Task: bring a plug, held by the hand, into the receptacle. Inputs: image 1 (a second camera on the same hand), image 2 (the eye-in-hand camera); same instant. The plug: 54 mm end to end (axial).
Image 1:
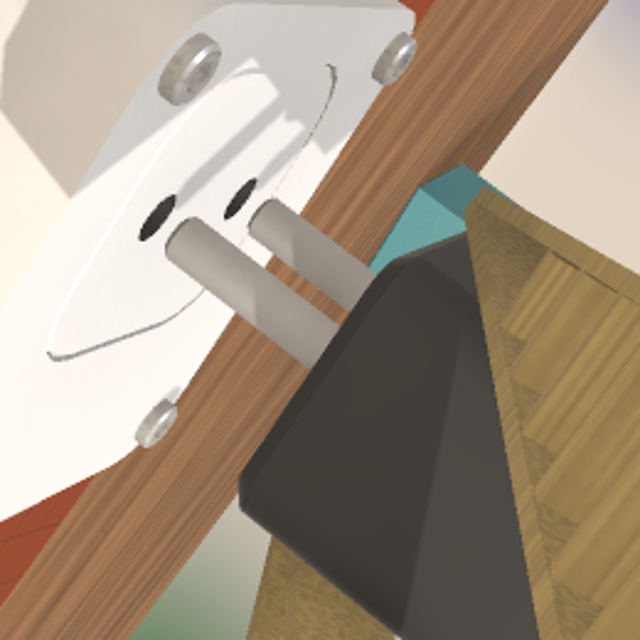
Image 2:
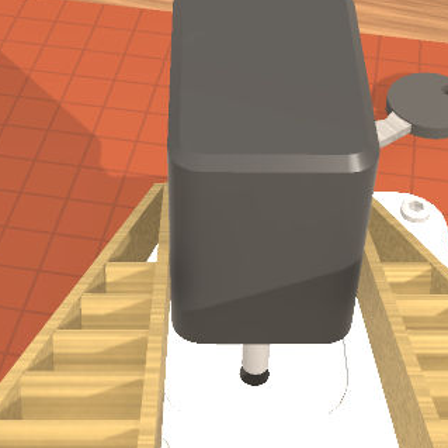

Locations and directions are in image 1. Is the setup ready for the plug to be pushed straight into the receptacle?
Yes. It's lined up and straight, so push it straight in.

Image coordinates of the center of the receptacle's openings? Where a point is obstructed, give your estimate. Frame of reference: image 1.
(201, 208)

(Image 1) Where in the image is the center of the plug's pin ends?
(220, 223)

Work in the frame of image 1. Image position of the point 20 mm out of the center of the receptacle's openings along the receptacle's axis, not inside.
(375, 341)

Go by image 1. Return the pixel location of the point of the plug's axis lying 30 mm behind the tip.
(485, 427)

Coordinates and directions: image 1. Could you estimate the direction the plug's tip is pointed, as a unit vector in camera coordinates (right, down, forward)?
[-0.78, -0.60, 0.17]

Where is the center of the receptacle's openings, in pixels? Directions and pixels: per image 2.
(252, 327)

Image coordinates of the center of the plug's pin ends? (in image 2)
(253, 319)

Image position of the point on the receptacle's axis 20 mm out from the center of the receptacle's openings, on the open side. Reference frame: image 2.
(257, 247)

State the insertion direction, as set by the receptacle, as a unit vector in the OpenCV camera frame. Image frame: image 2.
[-0.02, 0.72, 0.69]

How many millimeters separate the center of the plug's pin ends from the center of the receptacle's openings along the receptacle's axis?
2.3 mm

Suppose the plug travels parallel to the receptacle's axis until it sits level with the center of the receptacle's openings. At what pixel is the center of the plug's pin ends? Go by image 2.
(252, 327)

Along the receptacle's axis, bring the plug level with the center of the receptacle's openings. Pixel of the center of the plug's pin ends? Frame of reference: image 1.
(200, 208)

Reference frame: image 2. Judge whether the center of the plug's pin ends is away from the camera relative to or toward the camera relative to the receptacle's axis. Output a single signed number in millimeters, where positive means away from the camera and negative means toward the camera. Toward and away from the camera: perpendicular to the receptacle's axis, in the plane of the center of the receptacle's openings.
0.0
